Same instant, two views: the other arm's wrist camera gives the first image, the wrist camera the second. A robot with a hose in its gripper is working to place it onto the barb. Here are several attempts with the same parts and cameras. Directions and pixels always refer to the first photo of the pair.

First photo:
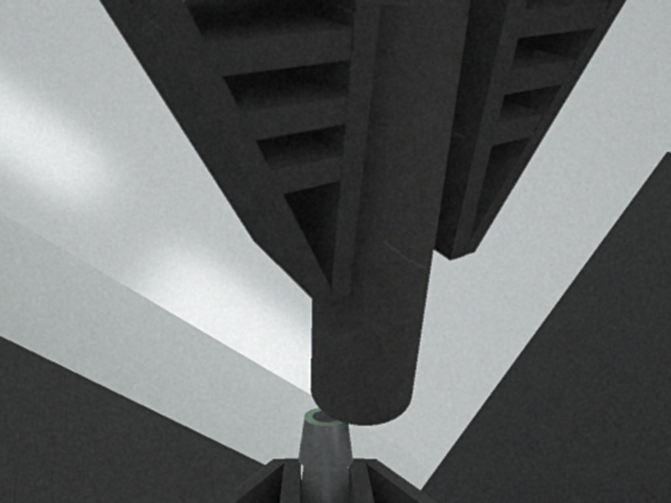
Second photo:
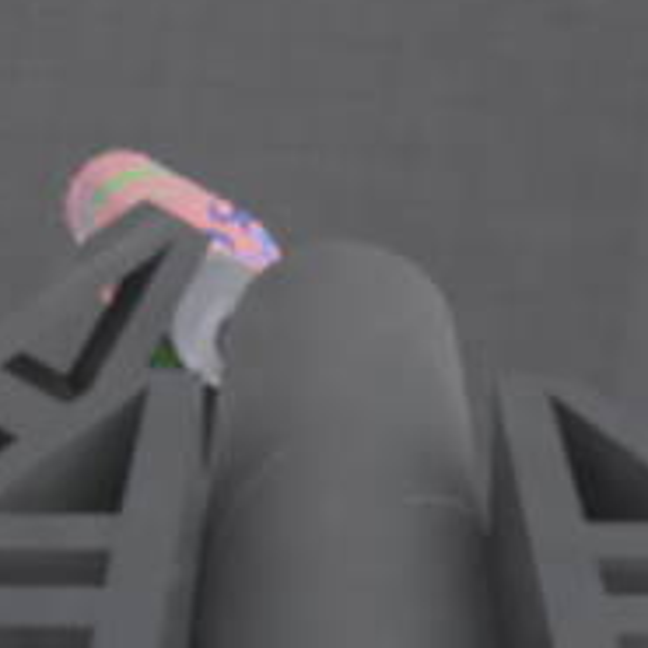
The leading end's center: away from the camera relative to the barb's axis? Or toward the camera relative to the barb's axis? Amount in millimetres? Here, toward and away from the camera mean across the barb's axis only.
3 mm away
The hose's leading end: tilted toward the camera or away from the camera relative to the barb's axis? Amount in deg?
21 degrees away
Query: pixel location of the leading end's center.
x=360, y=389

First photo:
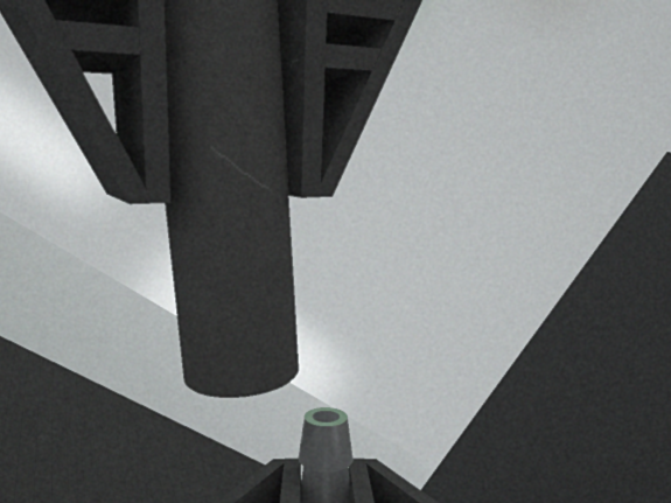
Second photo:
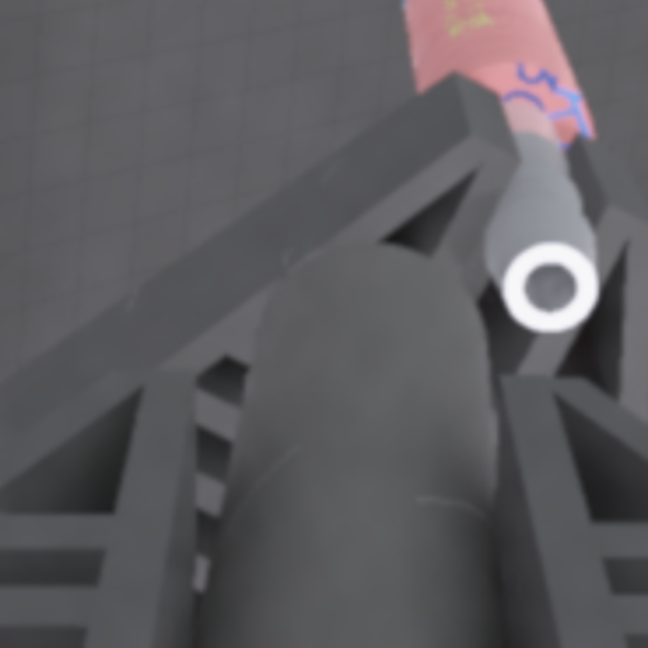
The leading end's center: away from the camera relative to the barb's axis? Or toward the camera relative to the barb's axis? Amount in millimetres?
5 mm toward
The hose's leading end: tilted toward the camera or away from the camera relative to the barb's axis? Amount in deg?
1 degree away
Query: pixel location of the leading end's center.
x=242, y=374

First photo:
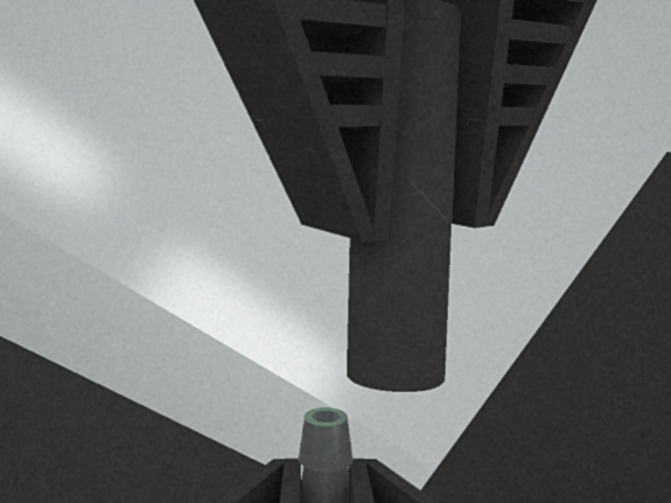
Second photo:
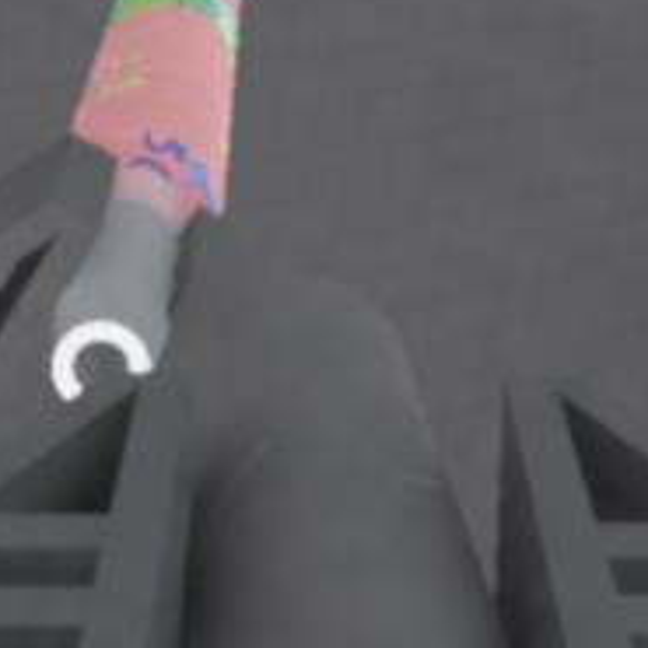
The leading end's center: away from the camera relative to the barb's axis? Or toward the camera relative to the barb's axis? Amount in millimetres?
7 mm away
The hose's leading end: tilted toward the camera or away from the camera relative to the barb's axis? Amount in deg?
6 degrees toward
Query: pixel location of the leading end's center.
x=395, y=378

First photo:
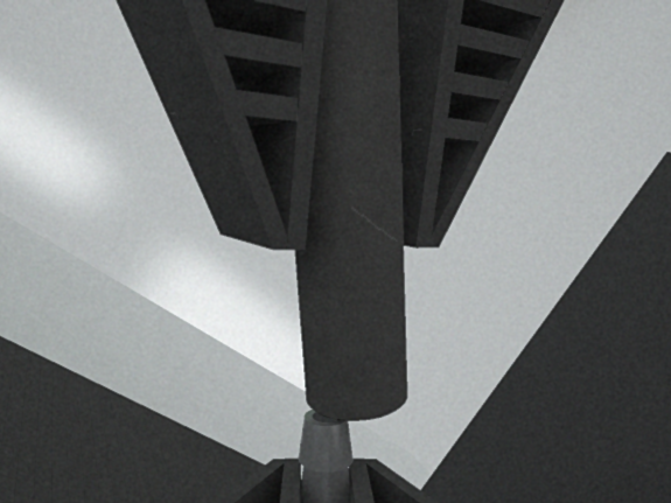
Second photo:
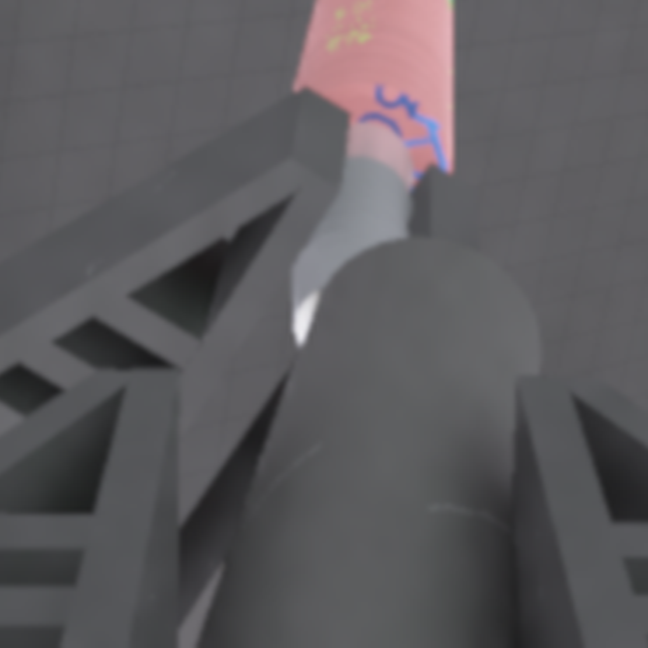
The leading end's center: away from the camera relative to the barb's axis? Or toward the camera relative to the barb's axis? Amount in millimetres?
3 mm away
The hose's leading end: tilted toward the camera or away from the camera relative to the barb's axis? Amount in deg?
3 degrees away
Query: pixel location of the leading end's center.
x=356, y=397
